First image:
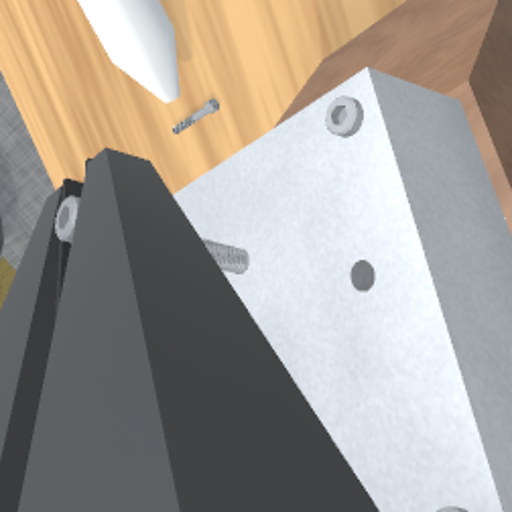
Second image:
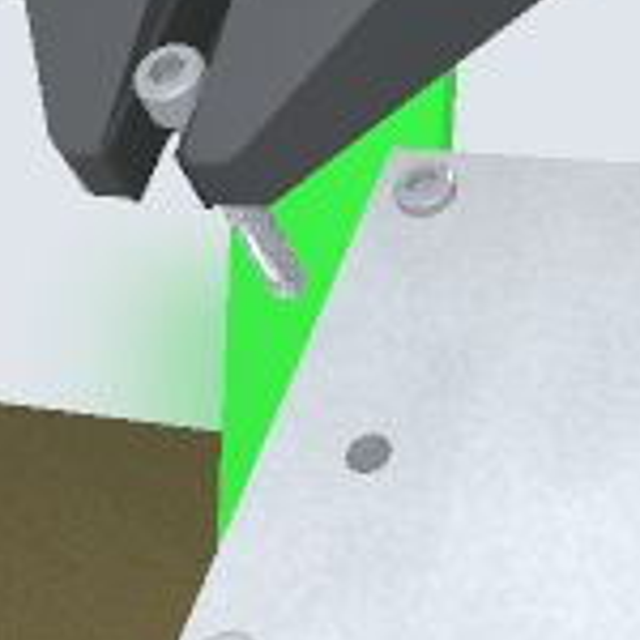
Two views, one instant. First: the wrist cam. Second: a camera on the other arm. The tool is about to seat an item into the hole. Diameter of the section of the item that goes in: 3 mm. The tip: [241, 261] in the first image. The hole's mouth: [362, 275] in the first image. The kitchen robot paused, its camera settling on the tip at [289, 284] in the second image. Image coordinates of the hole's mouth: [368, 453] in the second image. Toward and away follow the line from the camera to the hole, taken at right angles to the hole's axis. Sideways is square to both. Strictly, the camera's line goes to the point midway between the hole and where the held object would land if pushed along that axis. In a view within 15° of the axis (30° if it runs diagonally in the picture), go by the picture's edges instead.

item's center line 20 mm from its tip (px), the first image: [91, 224]
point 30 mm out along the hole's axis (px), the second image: [247, 213]
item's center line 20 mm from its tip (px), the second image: [185, 103]
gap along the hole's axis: 20.9 mm
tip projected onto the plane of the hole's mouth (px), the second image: [368, 441]
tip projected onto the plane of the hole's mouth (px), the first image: [367, 283]

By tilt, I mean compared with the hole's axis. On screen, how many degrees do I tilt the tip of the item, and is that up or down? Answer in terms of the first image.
3°, up

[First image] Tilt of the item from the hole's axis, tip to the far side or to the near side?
near side

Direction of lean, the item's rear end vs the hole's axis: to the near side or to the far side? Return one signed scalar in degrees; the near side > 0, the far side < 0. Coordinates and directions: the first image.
-2

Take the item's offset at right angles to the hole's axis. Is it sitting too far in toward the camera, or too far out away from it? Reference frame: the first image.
Too far in toward the camera

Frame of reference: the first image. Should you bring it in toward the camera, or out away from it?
Out away from it
